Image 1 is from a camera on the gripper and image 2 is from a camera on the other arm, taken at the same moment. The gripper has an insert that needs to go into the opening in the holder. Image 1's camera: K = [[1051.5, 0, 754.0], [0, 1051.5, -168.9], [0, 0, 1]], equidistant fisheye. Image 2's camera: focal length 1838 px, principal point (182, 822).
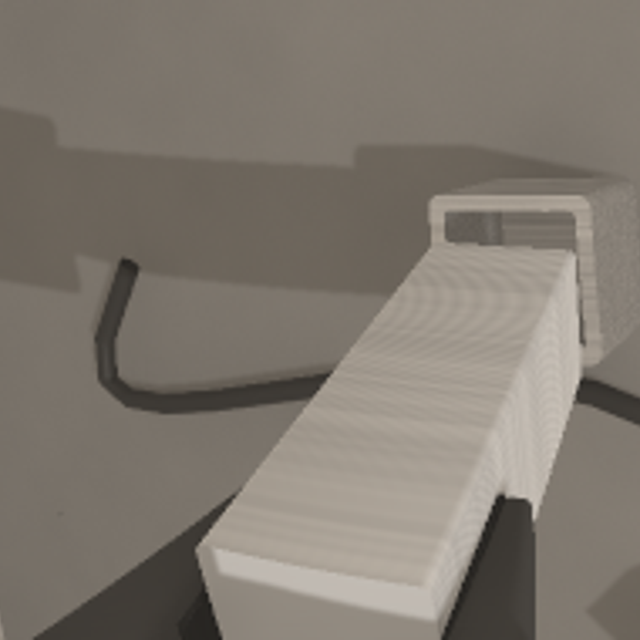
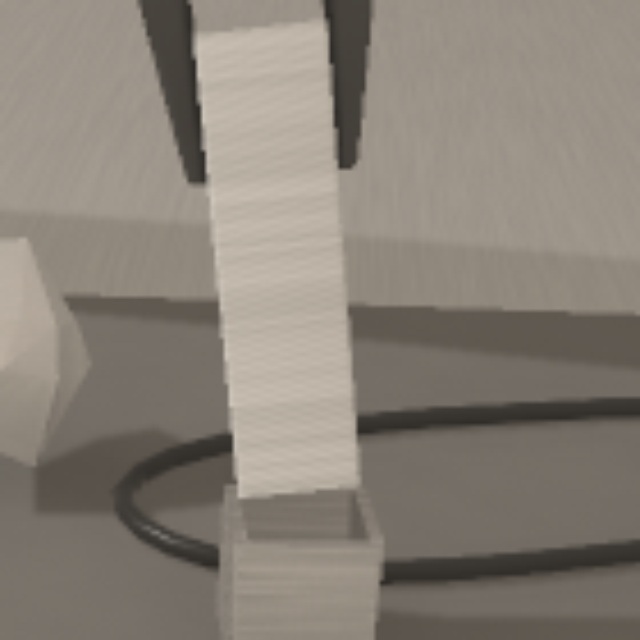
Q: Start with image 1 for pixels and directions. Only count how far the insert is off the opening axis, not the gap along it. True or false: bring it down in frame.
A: False
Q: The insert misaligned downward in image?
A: Yes
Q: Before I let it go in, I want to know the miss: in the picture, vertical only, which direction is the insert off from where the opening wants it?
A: Down
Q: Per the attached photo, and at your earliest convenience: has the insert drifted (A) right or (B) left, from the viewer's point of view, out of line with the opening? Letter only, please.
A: A
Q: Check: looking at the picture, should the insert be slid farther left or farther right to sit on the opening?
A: Farther left
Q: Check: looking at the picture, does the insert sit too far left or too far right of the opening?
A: Too far right
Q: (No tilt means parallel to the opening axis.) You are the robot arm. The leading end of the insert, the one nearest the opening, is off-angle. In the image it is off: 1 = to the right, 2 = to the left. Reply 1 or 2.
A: 2
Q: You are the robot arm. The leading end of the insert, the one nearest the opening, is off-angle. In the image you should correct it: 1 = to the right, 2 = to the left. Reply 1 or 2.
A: 1
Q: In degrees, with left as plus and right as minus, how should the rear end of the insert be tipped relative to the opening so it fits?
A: +9°
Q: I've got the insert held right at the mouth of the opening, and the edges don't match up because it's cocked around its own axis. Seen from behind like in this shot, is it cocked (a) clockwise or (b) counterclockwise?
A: a
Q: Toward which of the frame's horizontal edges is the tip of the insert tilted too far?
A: Toward the top edge
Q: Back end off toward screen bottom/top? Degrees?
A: Toward screen bottom, 12°
